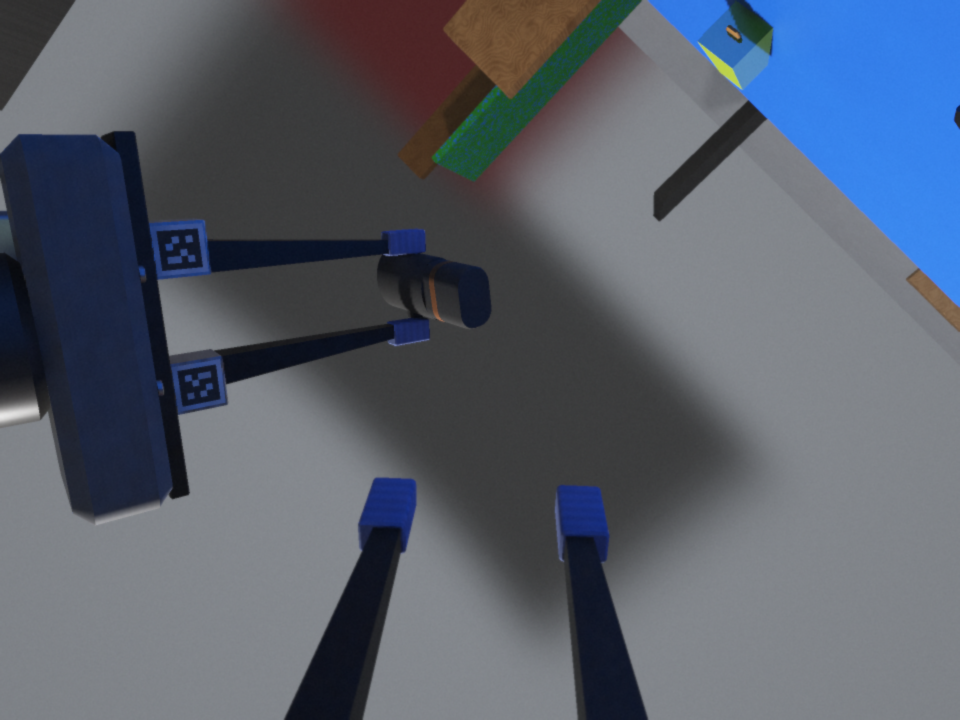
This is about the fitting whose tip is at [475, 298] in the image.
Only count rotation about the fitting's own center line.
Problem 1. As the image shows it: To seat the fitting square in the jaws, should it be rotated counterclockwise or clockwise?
clockwise
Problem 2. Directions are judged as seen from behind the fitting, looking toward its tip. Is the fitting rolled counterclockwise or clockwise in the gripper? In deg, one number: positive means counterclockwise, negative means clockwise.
-8
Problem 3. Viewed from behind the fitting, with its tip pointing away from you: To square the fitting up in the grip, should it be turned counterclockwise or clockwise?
counterclockwise
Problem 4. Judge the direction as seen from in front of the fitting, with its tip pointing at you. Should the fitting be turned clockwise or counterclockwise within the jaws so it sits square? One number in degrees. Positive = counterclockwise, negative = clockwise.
-8
